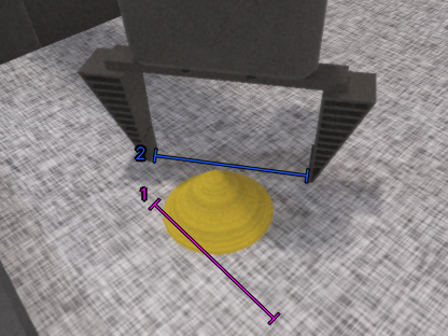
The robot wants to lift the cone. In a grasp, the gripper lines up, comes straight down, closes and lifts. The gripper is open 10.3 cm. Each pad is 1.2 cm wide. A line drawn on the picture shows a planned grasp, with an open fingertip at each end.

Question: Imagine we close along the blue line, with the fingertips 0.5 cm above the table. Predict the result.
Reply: A finger catches its edge, and pushes it aside.
